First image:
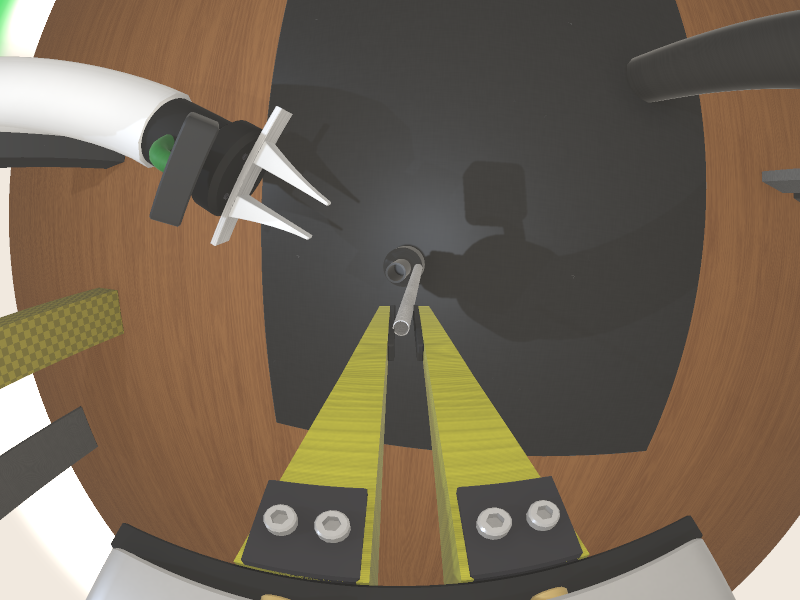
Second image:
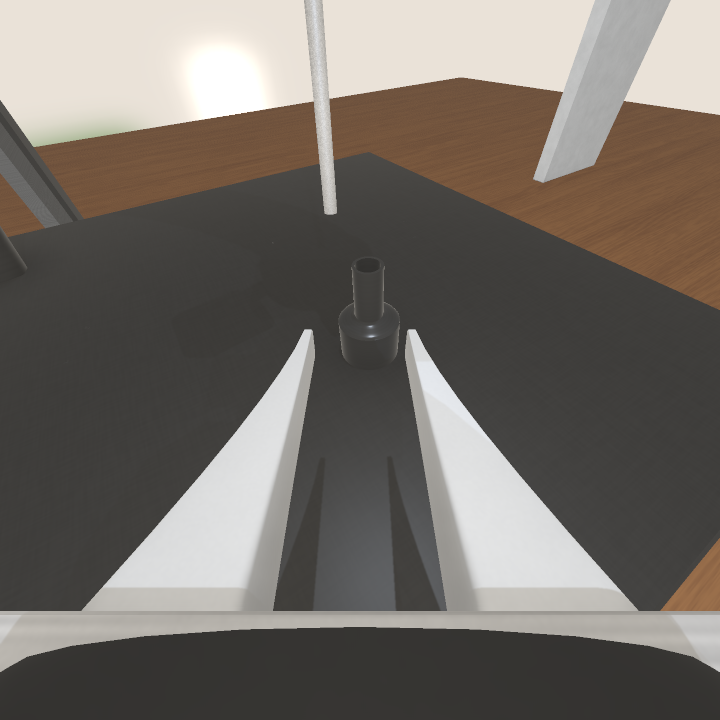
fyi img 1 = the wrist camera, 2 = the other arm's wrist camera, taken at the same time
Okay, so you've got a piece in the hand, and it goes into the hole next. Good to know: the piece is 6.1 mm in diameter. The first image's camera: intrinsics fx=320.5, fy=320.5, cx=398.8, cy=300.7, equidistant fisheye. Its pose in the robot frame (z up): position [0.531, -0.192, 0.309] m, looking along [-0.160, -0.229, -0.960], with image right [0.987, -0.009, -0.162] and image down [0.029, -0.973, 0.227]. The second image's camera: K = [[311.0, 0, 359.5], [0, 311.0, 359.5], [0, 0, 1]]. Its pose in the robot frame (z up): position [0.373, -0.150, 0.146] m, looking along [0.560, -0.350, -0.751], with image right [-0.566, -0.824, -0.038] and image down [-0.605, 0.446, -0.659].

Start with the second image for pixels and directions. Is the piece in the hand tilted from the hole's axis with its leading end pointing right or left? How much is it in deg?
left, 1 degree
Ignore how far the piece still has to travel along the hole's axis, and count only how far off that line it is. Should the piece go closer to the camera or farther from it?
Closer
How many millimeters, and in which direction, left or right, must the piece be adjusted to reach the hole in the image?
16.4 mm, right
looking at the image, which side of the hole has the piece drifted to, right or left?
left
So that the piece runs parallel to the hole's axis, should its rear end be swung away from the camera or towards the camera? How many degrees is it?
towards, 4 degrees
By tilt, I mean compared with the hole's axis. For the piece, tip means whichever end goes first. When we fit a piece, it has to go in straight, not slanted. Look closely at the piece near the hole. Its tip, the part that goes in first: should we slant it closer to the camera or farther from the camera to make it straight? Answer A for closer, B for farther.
B
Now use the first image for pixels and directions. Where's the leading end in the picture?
x=418, y=267
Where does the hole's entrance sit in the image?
x=395, y=272
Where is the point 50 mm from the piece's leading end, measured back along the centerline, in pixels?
x=413, y=284
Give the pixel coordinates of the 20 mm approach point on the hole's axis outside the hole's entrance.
x=390, y=276
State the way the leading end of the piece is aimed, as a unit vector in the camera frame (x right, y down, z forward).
[0.11, -0.28, 0.95]
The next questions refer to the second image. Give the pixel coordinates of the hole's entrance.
x=367, y=265
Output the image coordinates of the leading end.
x=330, y=212
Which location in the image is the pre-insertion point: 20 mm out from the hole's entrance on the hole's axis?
x=367, y=225
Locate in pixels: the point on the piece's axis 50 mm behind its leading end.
x=318, y=68
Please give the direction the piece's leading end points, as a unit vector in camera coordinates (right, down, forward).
[0.02, 0.71, 0.70]
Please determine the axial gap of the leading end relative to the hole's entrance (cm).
2.11 cm
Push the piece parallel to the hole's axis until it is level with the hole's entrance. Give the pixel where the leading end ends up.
x=335, y=253
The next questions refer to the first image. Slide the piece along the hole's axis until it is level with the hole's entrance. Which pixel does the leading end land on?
x=421, y=264
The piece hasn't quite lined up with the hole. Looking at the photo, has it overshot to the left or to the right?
It has overshot to the right.
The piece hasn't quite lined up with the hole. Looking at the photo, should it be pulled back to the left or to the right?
It should be pulled back to the left.
